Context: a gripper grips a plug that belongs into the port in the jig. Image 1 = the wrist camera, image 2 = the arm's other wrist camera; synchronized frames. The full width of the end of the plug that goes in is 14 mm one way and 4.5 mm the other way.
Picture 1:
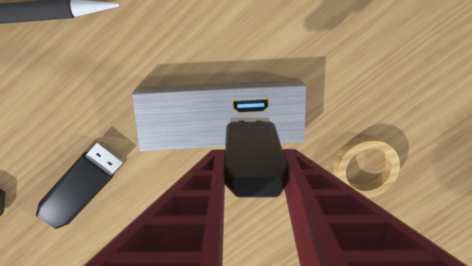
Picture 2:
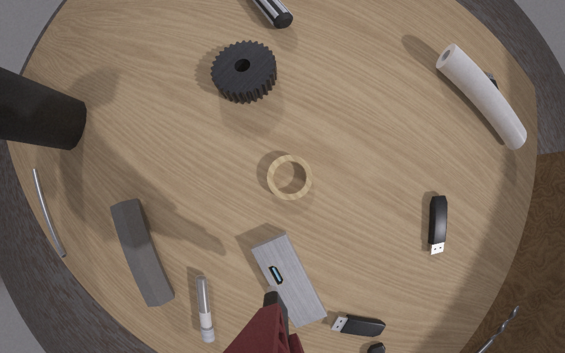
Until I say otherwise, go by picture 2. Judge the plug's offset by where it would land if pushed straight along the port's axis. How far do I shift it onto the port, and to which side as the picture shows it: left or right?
1.2 mm to the left

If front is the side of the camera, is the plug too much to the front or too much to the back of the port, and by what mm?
Too much to the back, 2.5 mm.

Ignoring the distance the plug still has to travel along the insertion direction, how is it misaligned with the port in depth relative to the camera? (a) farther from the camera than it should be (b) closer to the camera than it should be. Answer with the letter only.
a

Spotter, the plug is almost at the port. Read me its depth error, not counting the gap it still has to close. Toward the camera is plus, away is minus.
-2.5 mm
